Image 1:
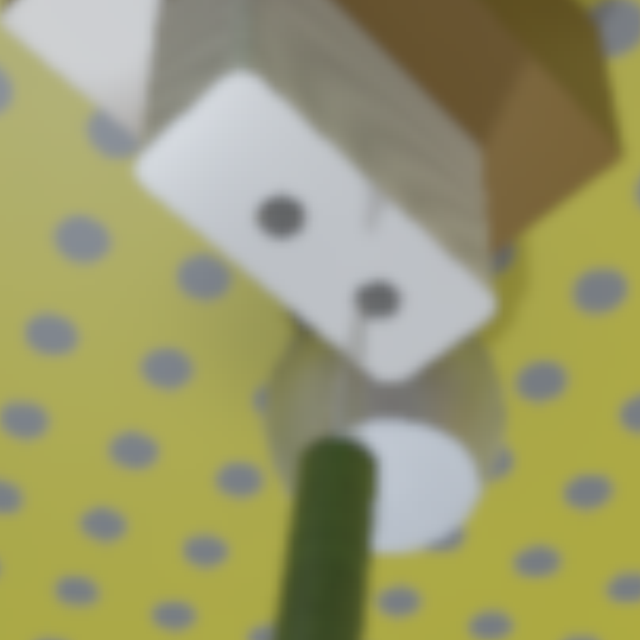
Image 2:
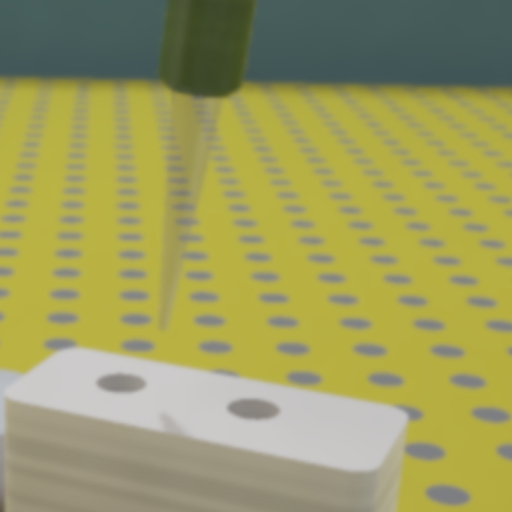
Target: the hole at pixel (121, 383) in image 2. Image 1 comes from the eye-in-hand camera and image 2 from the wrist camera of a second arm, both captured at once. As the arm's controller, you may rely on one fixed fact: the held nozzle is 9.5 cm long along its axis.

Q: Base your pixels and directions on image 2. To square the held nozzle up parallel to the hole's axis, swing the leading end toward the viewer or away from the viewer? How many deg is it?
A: Toward, 1 degree
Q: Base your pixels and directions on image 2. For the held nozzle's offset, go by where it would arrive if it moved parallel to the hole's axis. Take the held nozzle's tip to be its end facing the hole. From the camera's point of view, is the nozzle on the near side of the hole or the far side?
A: The near side.
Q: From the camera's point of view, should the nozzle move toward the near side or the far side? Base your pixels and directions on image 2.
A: Toward the far side.
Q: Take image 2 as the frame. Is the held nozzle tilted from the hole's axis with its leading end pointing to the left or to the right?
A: Left
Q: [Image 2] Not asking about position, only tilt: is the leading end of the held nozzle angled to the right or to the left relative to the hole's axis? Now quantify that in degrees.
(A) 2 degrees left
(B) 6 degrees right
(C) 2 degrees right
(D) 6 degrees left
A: D
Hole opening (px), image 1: (377, 301)
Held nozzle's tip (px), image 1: (358, 309)
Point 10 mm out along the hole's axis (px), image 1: (378, 354)
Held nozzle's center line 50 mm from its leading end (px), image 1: (321, 609)
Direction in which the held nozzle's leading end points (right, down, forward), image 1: [0.11, -0.77, 0.63]
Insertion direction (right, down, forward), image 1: [0.02, -0.81, 0.59]
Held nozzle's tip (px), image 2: (162, 328)
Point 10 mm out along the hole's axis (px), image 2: (123, 305)
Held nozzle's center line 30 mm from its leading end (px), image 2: (201, 67)
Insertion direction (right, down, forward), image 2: [-0.02, 0.91, 0.42]
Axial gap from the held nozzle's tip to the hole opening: 9 mm
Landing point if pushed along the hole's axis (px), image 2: (159, 397)
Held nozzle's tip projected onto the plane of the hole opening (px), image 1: (357, 262)
